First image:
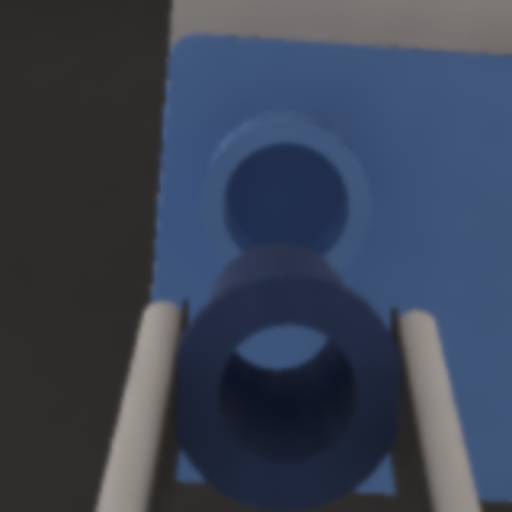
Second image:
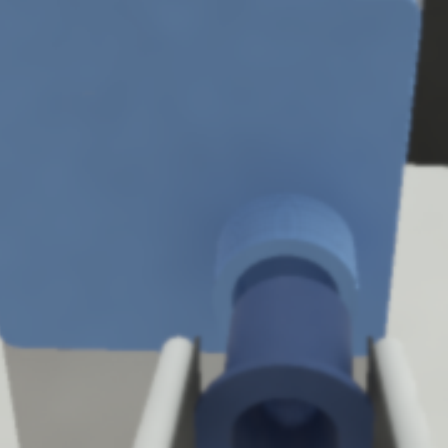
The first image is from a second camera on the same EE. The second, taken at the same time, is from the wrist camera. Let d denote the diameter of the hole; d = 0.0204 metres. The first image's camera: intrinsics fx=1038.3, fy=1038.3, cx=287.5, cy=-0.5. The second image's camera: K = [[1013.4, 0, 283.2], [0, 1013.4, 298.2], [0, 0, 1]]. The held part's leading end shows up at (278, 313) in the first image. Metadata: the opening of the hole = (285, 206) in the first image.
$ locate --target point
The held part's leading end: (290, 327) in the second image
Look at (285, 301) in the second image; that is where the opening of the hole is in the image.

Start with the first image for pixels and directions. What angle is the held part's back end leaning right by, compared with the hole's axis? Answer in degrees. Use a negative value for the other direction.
1.9
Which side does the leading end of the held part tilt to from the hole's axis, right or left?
left
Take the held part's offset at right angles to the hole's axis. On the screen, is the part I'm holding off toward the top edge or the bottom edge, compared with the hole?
bottom
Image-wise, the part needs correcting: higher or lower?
Higher
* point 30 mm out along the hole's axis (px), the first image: (288, 250)
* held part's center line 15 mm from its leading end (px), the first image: (283, 352)
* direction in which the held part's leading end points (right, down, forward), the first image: [-0.05, -0.02, 1.00]
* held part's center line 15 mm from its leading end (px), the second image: (287, 384)
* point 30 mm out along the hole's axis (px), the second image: (285, 406)
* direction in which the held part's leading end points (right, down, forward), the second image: [0.04, -0.55, 0.84]
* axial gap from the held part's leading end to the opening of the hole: 22.7 mm
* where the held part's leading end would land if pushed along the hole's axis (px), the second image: (290, 253)
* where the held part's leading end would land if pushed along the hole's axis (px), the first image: (277, 271)
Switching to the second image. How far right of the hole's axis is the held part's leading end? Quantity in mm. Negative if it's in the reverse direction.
0.9
